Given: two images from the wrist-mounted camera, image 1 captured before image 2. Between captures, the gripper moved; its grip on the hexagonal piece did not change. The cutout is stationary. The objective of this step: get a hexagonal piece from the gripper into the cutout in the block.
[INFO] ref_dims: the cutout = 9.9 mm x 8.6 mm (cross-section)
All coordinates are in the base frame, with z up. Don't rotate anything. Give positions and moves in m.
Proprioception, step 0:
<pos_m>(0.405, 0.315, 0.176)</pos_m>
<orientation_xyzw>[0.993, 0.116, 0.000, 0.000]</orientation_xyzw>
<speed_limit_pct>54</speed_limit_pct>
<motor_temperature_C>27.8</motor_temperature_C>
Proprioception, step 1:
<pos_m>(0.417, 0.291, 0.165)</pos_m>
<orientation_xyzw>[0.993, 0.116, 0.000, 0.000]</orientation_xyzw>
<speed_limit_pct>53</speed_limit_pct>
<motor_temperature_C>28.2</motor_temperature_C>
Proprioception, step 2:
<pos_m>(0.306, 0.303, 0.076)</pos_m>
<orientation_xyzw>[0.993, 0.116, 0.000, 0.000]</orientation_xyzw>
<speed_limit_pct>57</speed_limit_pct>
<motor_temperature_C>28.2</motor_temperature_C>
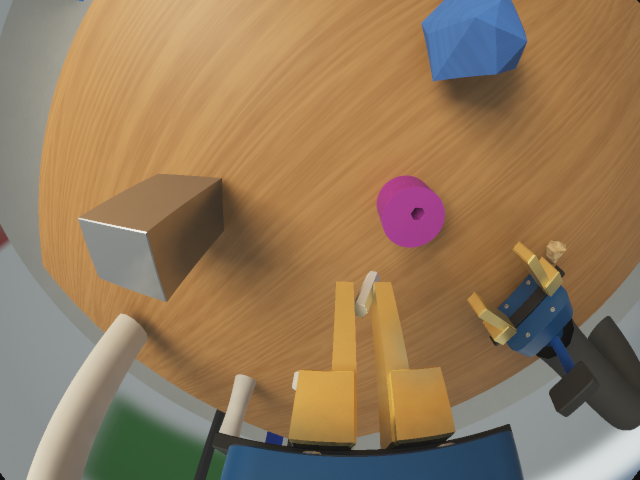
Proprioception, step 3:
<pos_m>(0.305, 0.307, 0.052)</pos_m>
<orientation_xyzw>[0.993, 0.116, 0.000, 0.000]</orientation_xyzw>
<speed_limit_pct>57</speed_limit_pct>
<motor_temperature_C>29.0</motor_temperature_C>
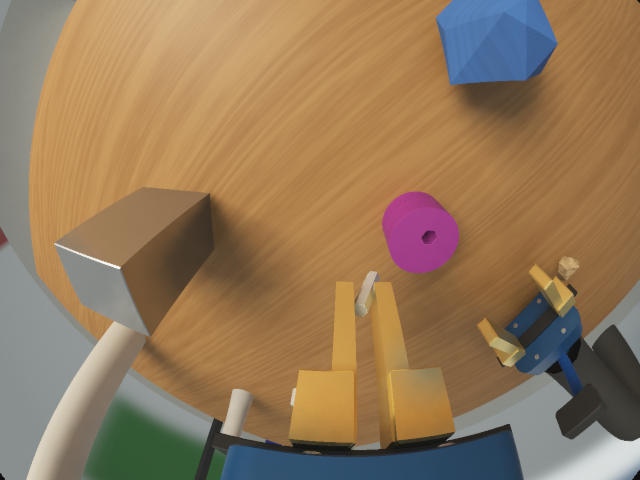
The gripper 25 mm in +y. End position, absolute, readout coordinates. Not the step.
(0.305, 0.332, 0.052)
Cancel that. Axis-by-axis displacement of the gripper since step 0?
(-0.100, -0.008, -0.124)
